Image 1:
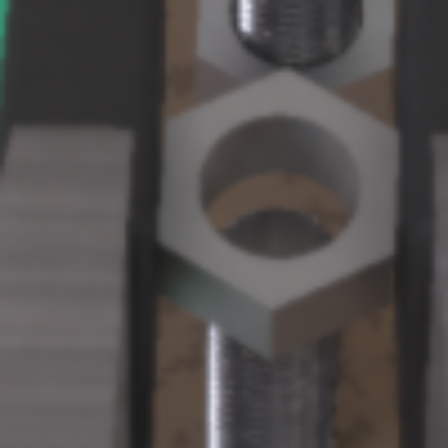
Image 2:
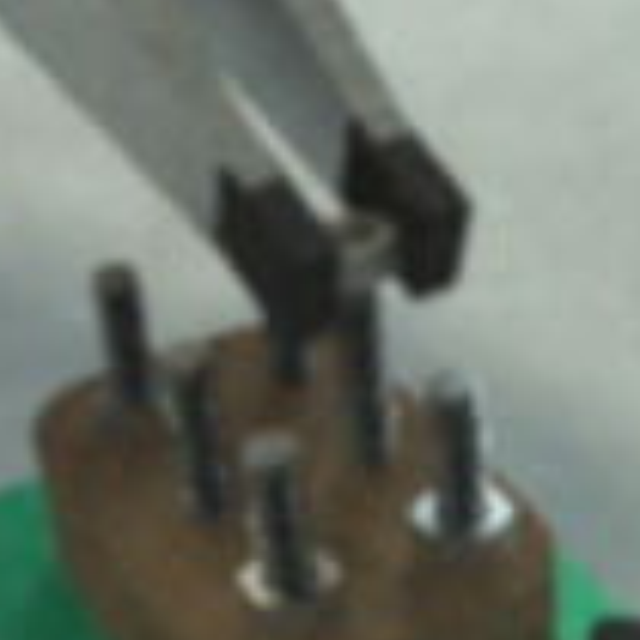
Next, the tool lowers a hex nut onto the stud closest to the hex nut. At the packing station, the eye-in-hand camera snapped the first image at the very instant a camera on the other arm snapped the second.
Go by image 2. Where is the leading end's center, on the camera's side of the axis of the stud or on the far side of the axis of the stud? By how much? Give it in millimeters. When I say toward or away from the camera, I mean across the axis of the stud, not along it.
0 mm

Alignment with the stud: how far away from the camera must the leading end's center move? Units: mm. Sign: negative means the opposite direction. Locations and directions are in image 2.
0

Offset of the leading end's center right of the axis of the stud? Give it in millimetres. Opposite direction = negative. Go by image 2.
0

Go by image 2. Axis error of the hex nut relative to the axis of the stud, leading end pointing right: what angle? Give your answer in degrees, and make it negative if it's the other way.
0
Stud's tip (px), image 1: (276, 265)
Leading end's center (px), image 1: (277, 243)
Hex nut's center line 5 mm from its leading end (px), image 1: (279, 187)
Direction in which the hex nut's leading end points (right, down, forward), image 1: [-0.03, 0.56, 0.83]
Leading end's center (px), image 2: (351, 274)
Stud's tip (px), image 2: (355, 296)
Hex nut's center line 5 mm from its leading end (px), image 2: (347, 235)
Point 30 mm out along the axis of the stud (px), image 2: (328, 47)
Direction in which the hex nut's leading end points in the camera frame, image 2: [0.13, 0.80, 0.58]
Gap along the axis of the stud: 3 mm
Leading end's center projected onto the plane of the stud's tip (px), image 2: (353, 295)
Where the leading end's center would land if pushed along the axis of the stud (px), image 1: (276, 272)
